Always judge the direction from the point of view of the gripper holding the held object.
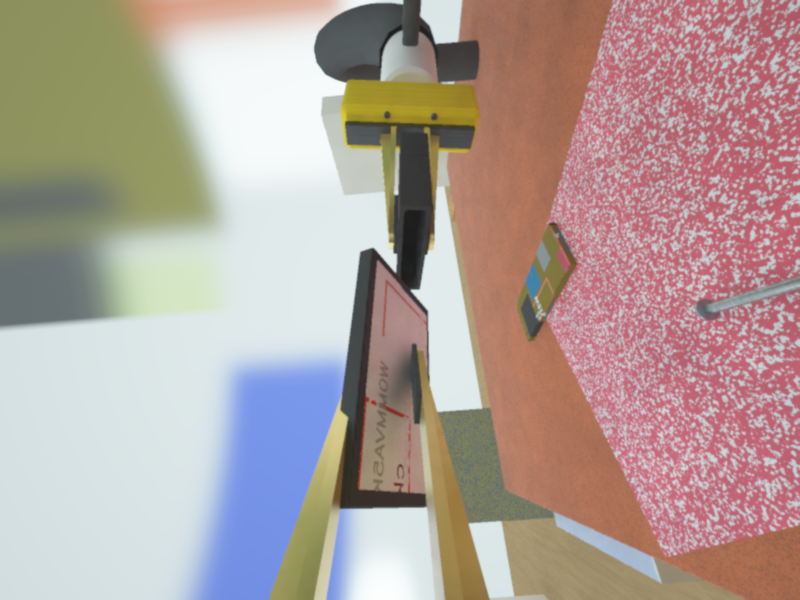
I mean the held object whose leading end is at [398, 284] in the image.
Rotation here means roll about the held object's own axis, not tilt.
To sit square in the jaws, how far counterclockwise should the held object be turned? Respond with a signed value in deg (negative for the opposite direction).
-29
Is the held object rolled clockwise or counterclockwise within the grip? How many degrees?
Counterclockwise, 29°
